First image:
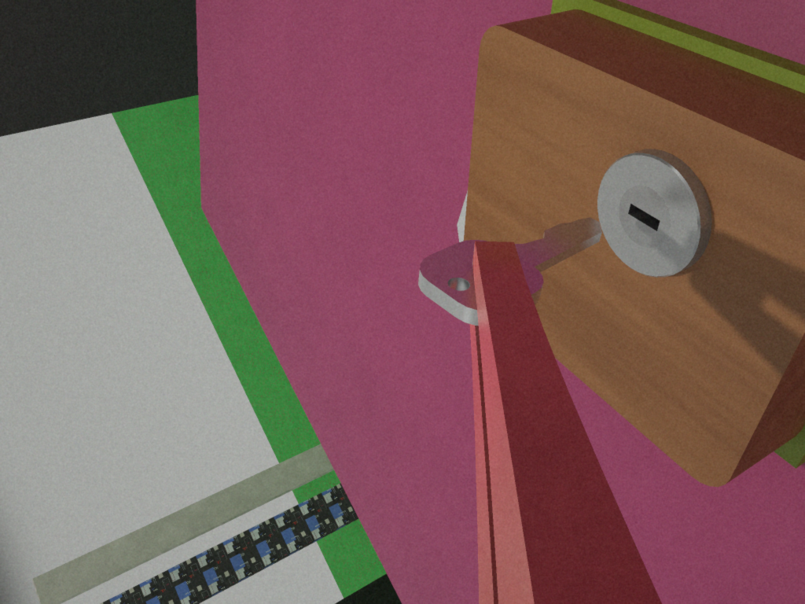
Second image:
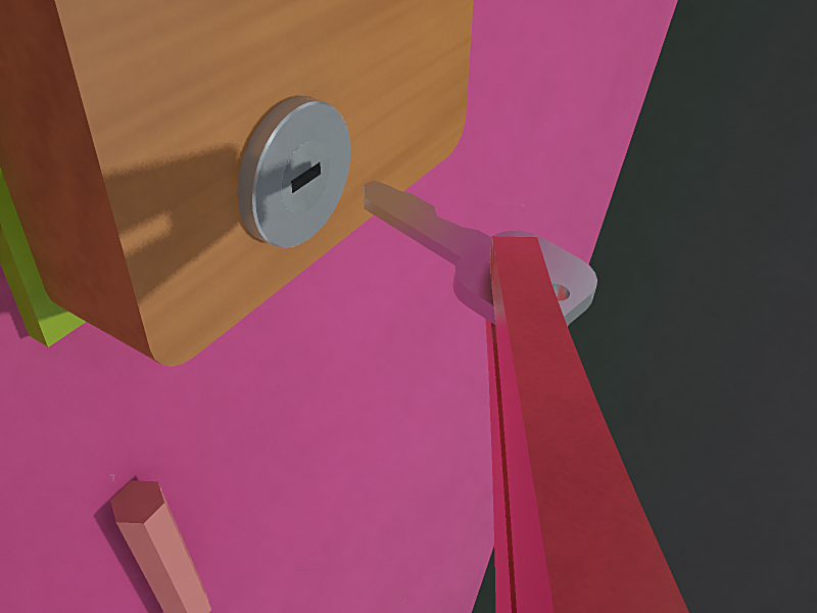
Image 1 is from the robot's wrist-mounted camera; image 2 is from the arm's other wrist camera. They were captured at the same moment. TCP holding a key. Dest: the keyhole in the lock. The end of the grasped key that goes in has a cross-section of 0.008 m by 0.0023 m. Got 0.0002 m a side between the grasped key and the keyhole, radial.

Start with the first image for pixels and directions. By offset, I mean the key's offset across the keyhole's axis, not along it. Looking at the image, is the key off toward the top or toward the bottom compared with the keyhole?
It's off toward the top of the image.
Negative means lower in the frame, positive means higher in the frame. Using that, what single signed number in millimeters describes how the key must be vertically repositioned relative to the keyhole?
-2.5 mm
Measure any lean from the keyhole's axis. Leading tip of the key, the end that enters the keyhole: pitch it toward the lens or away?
Toward the lens
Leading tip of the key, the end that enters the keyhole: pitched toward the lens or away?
Away
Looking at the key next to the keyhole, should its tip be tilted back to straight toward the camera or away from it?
Its tip should be tilted back toward the camera.
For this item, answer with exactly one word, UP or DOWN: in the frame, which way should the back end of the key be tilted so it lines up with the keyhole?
UP
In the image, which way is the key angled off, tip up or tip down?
Tip up
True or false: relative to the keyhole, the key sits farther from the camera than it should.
True
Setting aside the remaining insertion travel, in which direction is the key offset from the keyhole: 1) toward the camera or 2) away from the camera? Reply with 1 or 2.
2
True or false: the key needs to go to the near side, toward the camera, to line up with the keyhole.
True
